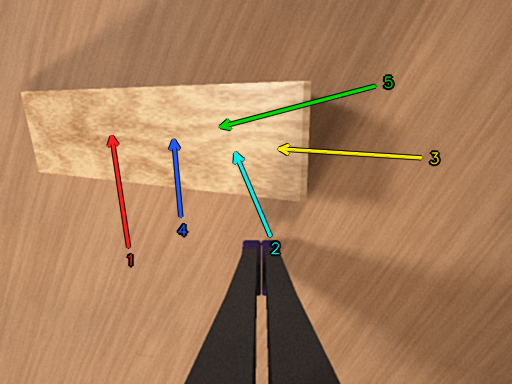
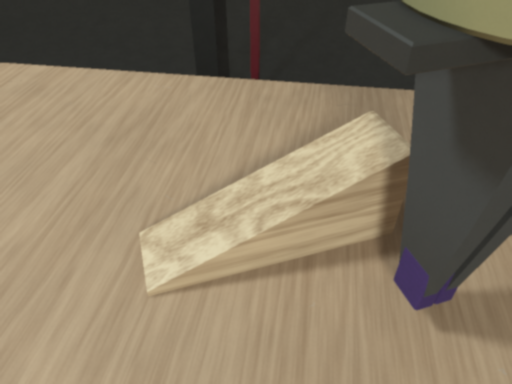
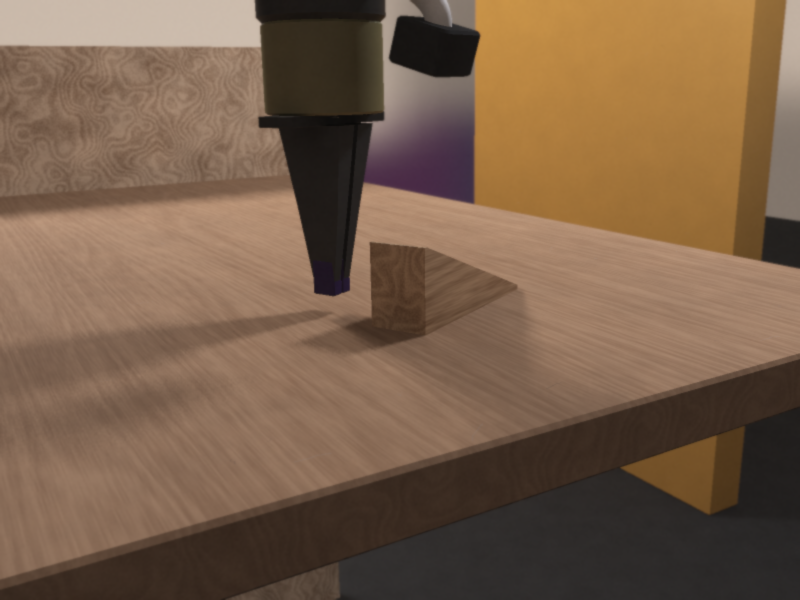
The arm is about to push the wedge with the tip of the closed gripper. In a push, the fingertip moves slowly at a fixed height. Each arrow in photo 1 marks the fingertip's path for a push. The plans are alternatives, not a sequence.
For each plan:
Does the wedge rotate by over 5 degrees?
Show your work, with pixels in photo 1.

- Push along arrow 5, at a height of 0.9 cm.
Center of mass: (192, 134)
Path: (374, 86) to (221, 126)
The line of the push goes through the center of mass.
That leaves almost no lever to turn it.
Answer: No.

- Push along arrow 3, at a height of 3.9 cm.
Center of mass: (192, 134)
Path: (420, 157) to (279, 148)
The line of the push goes through the center of mass.
That leaves almost no lever to turn it.
Answer: No.
